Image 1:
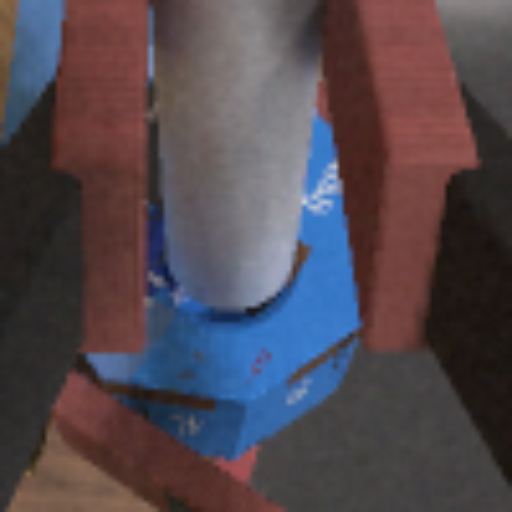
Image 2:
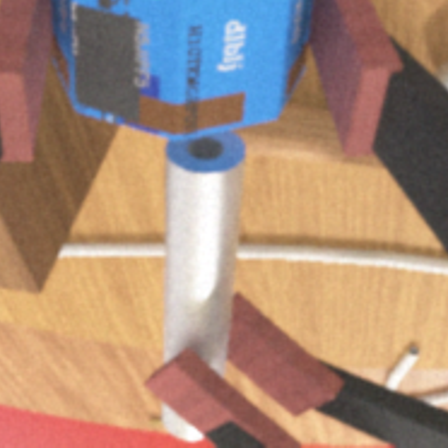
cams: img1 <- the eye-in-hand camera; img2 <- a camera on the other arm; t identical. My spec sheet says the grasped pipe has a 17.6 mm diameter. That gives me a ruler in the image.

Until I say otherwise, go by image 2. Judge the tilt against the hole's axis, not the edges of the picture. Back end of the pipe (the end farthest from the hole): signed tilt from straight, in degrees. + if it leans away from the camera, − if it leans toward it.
2°
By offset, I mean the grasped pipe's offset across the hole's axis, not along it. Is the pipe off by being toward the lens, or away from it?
Toward the lens, 2.3 mm.
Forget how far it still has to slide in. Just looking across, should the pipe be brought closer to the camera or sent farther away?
farther away
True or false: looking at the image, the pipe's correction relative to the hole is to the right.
False
